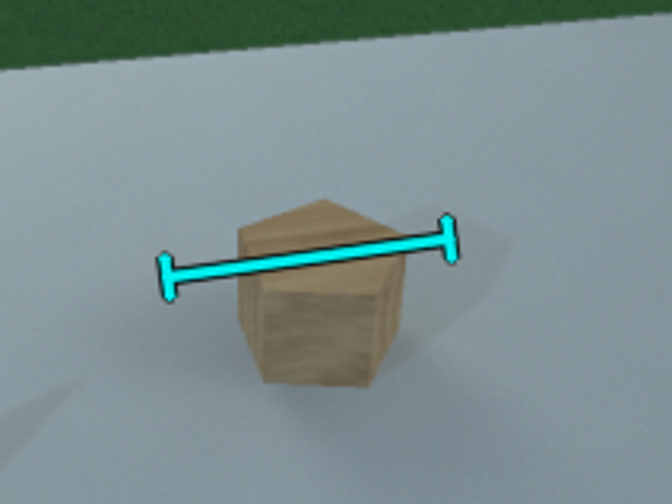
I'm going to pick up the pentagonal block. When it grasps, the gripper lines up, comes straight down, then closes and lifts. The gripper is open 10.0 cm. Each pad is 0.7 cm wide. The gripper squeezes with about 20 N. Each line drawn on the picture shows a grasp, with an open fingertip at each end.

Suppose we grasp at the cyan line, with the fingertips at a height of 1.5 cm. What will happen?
A finger catches its edge, and pushes it aside.
